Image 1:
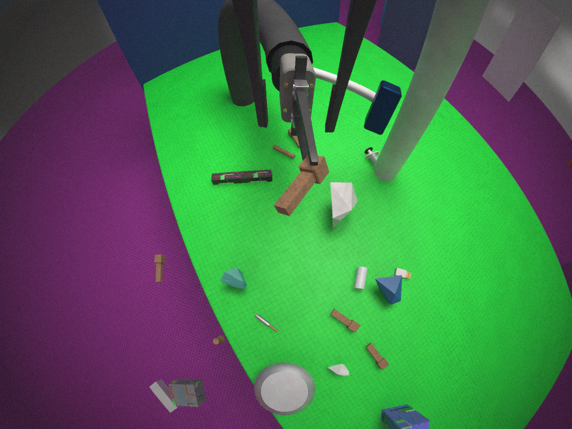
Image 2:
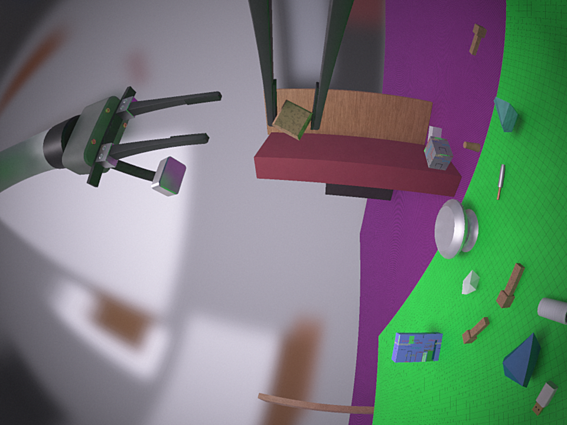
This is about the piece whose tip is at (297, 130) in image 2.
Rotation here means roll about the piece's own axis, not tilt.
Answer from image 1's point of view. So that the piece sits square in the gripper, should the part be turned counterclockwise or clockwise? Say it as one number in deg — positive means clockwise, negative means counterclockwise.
24
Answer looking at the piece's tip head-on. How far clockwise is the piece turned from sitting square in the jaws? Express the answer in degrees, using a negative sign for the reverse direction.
-24
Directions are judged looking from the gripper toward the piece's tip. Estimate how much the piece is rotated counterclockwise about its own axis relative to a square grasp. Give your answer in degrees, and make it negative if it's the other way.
-24
